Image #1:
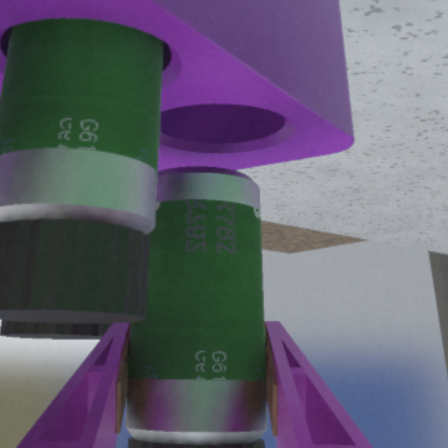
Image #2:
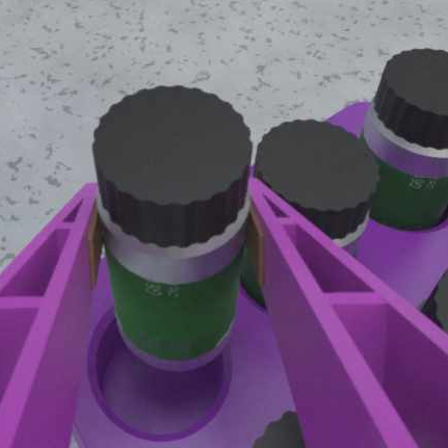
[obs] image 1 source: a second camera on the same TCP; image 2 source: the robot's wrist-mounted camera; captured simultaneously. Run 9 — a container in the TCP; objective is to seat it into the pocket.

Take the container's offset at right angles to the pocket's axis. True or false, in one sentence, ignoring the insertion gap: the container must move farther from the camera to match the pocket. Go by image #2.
False, it must not move farther from the camera.
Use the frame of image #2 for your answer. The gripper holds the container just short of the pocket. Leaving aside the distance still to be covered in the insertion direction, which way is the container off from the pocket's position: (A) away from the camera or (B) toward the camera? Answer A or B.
A
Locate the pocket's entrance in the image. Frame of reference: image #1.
(218, 131)
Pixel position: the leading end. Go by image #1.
(199, 180)
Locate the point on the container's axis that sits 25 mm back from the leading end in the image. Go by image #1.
(198, 294)
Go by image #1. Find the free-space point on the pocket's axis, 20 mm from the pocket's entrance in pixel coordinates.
(218, 218)
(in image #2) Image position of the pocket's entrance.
(158, 357)
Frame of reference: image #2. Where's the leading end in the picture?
(174, 312)
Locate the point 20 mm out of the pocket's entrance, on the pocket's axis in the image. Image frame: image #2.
(156, 320)
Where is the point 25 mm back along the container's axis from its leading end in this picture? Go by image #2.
(173, 258)
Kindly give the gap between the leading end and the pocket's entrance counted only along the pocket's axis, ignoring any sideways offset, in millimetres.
10.1 mm
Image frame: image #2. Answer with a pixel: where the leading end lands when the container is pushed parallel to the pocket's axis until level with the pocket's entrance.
(174, 331)
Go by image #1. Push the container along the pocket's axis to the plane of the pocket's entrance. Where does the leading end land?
(200, 139)
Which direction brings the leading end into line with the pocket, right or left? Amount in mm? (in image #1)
right, 4.4 mm
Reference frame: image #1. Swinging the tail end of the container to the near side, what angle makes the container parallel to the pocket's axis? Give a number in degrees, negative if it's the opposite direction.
0
